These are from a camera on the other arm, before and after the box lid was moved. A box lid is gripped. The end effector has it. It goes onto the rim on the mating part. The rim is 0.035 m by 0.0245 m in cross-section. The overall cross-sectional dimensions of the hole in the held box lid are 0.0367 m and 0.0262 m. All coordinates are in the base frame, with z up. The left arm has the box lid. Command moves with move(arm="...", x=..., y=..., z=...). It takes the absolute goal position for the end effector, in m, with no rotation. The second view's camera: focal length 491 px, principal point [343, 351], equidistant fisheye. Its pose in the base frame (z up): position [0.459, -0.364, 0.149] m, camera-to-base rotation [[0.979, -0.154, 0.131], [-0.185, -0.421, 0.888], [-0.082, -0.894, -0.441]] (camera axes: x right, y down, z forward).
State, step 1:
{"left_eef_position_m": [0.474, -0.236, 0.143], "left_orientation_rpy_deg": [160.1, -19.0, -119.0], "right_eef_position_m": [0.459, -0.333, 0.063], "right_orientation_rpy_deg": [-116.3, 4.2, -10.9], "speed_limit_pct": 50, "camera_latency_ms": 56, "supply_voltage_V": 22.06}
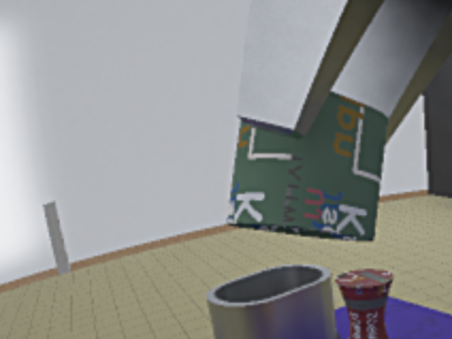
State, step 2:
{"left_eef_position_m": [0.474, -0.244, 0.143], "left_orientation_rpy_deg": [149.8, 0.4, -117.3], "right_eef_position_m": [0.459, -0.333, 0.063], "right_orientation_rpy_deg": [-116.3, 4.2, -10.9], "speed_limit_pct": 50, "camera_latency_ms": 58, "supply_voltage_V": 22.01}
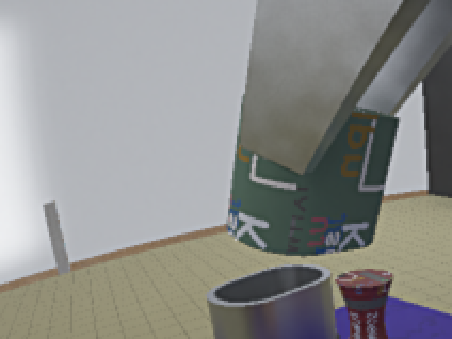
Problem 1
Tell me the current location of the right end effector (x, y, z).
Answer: [0.459, -0.333, 0.063]
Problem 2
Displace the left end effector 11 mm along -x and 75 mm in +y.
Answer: move(arm="left", x=0.463, y=-0.169, z=0.143)
